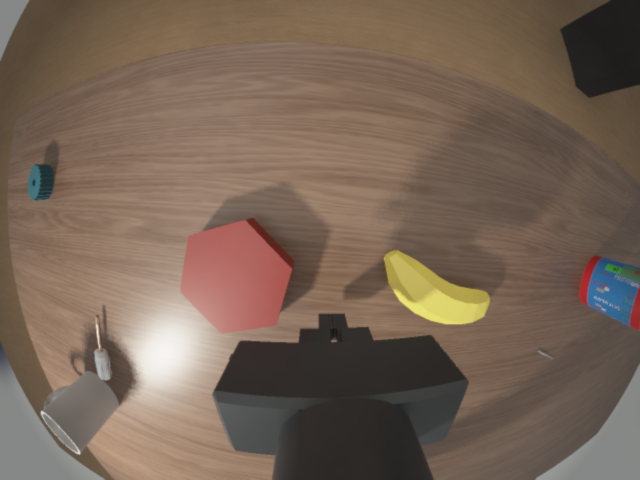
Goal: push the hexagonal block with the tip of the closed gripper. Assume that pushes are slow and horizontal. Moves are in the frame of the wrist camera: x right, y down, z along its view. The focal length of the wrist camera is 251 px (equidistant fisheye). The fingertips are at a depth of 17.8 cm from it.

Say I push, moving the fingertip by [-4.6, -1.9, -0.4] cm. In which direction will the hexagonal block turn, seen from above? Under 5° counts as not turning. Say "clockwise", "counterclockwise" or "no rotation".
no rotation

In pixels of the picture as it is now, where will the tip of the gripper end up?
[267, 294]

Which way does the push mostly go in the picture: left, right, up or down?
left

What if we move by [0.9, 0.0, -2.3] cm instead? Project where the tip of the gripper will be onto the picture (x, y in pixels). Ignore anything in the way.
[346, 329]

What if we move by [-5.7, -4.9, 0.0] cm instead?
[253, 253]
